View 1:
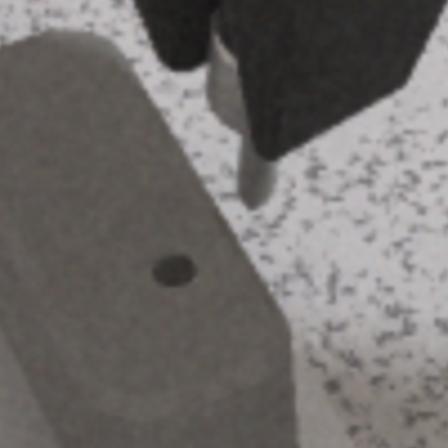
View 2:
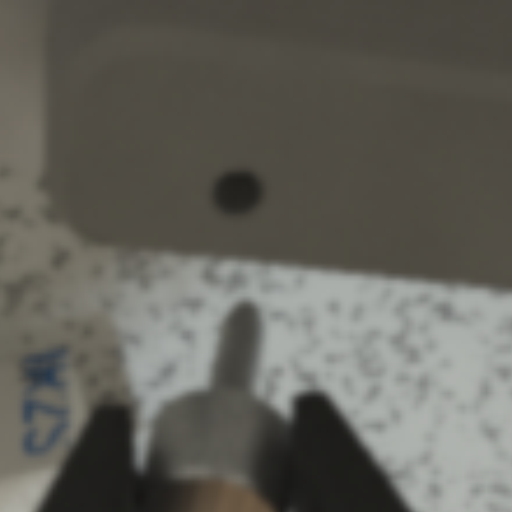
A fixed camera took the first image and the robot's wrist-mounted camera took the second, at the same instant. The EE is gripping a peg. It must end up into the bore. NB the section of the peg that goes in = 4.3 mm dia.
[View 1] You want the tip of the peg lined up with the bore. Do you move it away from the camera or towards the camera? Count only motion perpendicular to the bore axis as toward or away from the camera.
Towards
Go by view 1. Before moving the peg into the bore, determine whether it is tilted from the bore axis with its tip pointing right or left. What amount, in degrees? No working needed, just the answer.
Left, 6.5°
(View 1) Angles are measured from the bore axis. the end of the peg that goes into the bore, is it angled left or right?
left
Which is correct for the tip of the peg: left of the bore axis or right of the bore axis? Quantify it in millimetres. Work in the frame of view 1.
Right, 9.2 mm
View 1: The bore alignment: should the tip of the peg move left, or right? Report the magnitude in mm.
Left, 9.2 mm
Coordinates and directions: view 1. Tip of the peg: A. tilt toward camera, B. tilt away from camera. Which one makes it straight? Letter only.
A
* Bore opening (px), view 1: (174, 268)
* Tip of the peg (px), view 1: (254, 199)
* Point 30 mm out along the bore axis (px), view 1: (148, 54)
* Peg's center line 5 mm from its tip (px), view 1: (257, 171)
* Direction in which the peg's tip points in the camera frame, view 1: [-0.04, 0.50, 0.87]
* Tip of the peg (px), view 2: (246, 311)
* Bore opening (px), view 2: (237, 195)
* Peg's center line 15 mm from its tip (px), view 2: (228, 415)
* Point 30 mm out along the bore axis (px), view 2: (280, 407)
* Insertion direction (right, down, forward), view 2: [-0.11, -0.58, 0.81]
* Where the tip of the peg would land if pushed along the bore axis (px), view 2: (242, 292)
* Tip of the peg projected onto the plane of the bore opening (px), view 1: (255, 220)
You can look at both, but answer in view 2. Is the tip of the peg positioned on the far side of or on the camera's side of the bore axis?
Far side
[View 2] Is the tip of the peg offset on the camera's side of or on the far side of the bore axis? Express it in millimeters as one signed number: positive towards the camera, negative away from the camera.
-10.9
